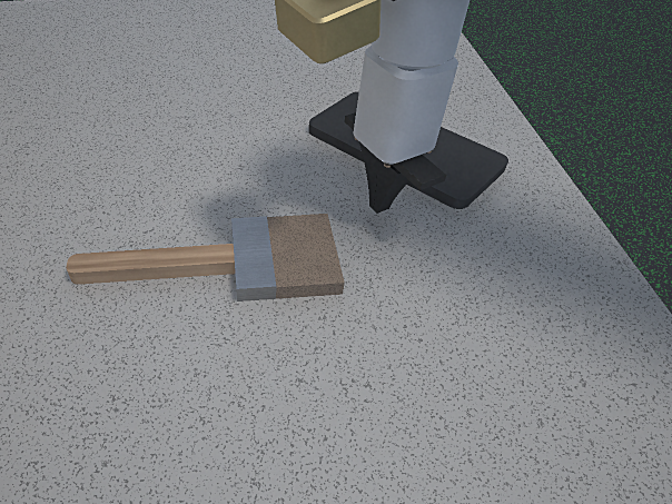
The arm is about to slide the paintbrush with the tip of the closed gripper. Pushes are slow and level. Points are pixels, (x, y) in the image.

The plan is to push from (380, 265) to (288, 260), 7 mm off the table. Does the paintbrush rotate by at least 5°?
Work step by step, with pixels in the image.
In the image, it goes mostly left.
The center of mass is at (239, 258).
The push's line passes through the center of mass.
Pushing left, through the center of mass, slides it with almost no turn.
Answer: No.
